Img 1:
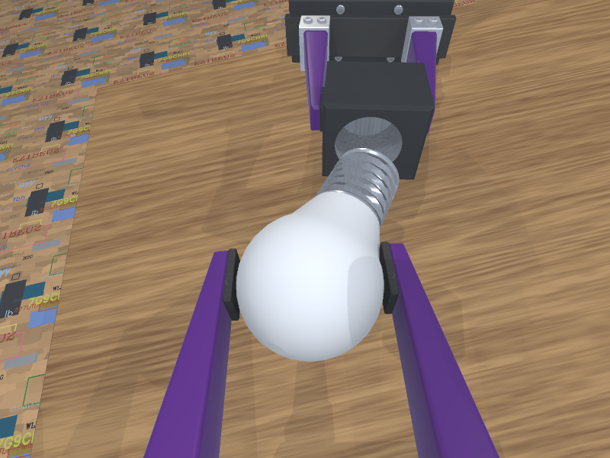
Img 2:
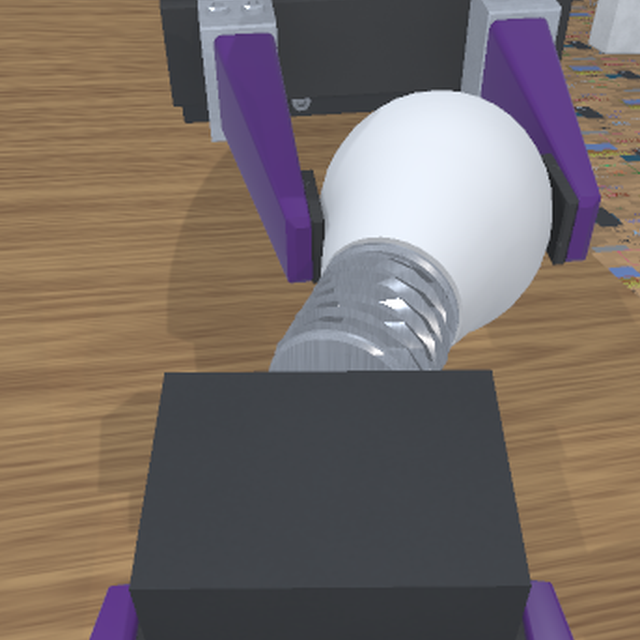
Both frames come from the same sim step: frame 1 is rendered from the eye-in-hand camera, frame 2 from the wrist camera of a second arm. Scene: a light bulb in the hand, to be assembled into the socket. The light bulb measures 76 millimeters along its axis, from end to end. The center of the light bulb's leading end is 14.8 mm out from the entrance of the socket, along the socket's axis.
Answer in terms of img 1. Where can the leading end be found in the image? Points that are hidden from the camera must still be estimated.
[368, 173]
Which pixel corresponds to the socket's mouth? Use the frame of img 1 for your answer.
[368, 146]
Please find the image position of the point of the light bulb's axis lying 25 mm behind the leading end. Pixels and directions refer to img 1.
[344, 217]
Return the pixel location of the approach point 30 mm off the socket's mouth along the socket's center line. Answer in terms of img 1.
[369, 198]
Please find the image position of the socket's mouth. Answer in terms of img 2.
[341, 462]
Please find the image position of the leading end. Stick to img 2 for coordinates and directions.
[340, 401]
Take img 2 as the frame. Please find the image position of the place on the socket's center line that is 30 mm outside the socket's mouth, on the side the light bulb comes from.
[338, 329]
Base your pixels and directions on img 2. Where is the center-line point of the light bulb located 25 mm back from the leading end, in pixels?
[388, 308]
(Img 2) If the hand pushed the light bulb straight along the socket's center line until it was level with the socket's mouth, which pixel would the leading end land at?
[342, 471]
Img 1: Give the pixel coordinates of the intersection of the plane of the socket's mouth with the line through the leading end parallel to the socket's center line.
[367, 149]
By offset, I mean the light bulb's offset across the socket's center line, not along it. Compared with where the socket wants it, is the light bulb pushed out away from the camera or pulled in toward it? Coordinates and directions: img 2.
Pushed out
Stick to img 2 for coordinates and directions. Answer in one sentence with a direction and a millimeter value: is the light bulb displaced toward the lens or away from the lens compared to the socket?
It is displaced 1.9 mm away from the lens.
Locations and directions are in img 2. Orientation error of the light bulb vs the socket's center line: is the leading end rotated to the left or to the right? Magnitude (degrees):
20° left
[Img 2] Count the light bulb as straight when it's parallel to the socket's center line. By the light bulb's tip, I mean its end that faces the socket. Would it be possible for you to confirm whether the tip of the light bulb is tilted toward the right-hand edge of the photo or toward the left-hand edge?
It is tilted toward the left-hand edge.
